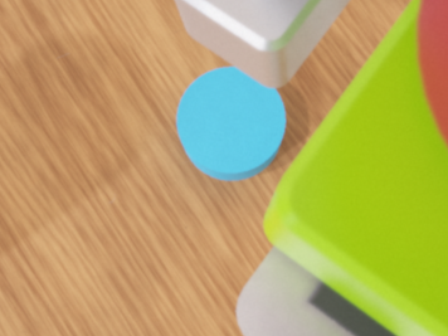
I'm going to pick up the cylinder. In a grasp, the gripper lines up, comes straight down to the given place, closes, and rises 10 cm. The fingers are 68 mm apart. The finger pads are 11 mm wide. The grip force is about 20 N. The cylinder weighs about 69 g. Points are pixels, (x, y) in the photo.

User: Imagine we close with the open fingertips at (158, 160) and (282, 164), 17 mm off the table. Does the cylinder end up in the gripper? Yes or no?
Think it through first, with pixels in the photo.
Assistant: Way in: clear.
The fingers overlap it by 12 mm from their tips.
They meet a corner or a slope.
That's too steep for friction to hold.
Answer: No
